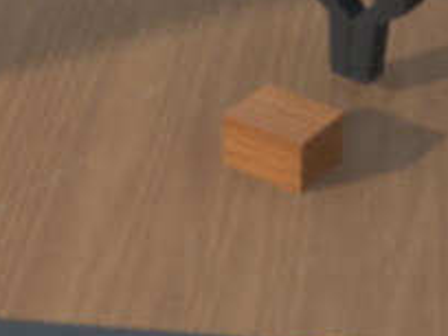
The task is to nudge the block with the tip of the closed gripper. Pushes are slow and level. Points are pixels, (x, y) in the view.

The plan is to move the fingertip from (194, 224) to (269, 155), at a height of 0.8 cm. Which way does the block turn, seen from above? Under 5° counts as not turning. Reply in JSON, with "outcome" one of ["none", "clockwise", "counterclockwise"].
{"outcome": "none"}
